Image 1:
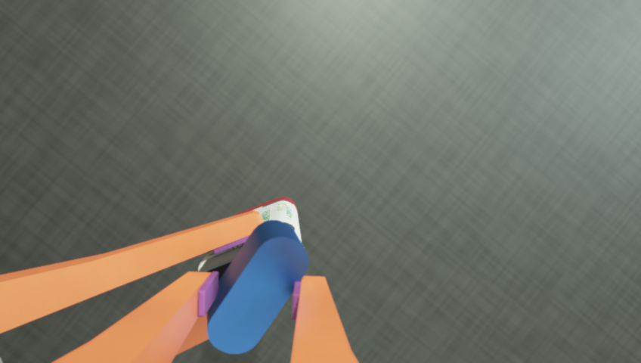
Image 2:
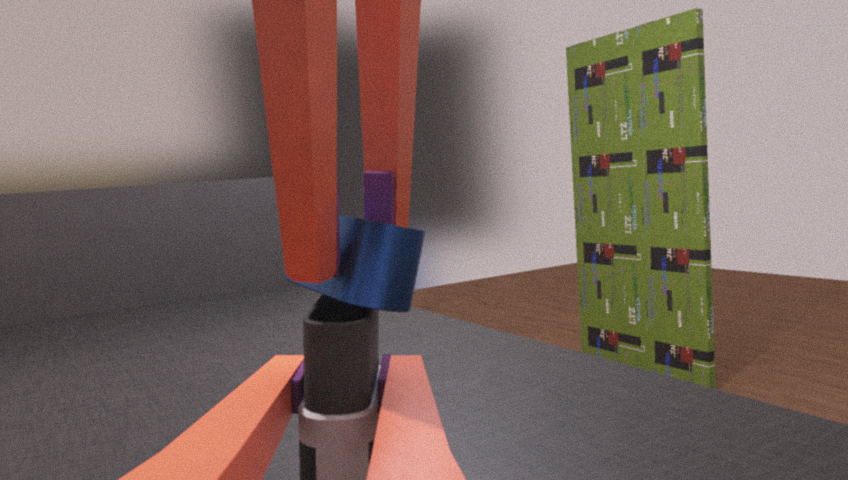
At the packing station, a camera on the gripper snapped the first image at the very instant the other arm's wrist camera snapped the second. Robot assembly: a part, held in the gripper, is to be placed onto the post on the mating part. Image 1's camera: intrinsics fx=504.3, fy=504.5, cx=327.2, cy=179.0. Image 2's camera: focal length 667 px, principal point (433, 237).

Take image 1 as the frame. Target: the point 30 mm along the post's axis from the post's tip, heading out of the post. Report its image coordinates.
(237, 304)
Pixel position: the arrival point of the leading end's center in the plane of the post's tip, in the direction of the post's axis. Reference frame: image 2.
(344, 303)
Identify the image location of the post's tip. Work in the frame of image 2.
(343, 305)
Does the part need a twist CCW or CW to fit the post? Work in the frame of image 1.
It needs a 35° twist CW.
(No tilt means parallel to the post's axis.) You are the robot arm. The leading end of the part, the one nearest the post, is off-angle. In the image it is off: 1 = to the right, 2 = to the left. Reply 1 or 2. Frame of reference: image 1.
2
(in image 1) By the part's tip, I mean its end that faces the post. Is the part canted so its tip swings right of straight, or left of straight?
Left
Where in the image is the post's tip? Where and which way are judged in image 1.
(246, 274)
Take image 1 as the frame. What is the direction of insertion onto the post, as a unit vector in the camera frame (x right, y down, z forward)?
[-0.08, -0.08, 0.99]
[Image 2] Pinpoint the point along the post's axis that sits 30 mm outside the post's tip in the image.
(342, 167)
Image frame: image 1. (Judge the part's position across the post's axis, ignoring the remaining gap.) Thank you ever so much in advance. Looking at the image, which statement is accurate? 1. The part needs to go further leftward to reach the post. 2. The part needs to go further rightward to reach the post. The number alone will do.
1
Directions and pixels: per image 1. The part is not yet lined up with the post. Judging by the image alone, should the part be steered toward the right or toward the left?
Toward the left
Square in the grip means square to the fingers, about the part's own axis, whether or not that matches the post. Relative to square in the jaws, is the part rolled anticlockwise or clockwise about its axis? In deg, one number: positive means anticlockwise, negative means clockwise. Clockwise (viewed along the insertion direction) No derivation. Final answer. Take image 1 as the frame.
-33
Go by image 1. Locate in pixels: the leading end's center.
(252, 273)
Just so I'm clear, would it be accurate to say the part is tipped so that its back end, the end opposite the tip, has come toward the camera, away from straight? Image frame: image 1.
No
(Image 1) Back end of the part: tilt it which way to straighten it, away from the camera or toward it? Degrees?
Toward the camera, 5°
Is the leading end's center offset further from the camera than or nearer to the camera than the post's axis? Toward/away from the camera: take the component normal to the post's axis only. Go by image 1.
nearer
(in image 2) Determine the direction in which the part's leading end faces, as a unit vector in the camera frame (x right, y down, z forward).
[-0.19, 0.98, 0.00]
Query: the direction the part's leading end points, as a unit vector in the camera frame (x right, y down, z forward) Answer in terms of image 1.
[-0.23, -0.22, 0.95]
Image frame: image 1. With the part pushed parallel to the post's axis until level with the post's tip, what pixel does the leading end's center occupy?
(253, 271)
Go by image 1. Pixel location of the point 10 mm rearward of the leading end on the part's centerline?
(256, 286)
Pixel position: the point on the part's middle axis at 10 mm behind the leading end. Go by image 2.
(352, 249)
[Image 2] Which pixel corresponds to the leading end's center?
(344, 294)
